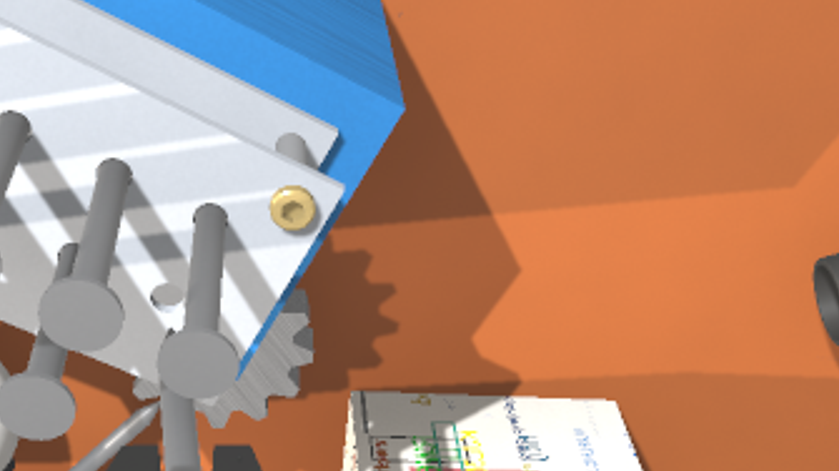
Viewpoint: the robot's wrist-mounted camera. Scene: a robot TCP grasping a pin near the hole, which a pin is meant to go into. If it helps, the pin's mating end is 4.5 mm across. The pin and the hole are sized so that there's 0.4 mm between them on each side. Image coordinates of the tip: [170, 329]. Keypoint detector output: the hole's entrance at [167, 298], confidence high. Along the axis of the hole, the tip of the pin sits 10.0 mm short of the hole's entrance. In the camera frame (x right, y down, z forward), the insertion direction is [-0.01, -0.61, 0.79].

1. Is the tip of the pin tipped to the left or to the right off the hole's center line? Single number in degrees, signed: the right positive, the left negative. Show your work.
Tip at [170, 329]
30 mm back along its center line: [182, 464]
If it were straight, that would be at [154, 461]
The difference has a component of 28.2 px to the right
At about 8.05 px/mm, that's 28.2 / 8.05 = 3.5 mm
Its rear end leans asin(3.5 / 30) = 7° that way, so its tip points to the left
Answer: -7
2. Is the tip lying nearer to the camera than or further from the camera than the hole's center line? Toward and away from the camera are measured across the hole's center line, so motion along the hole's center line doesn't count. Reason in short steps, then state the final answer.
Tip at [170, 329], hole at [167, 298]
Gap along the axis ≈ 10.0 mm
Pushed straight in, it lands at [175, 293]
Its miss has a component of 6.3 px nearer to the camera
Scale that way ≈ 5.63 px/mm
Offset = 6.3 / 5.63 = 1.1 mm
Answer: Nearer
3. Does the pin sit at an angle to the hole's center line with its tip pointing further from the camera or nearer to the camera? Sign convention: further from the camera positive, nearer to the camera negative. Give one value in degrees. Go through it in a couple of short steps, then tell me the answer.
If it were straight, the pin would be seen about 33° from end-on
It's seen about 34° from end-on
Its rear end leans 34 - 33 = 1° further from the camera, so its tip points nearer to the camera
Answer: -1
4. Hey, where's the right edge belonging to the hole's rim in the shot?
[184, 300]
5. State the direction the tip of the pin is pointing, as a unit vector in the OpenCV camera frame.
[-0.12, -0.63, 0.77]
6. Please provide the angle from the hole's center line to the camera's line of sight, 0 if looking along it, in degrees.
32 degrees
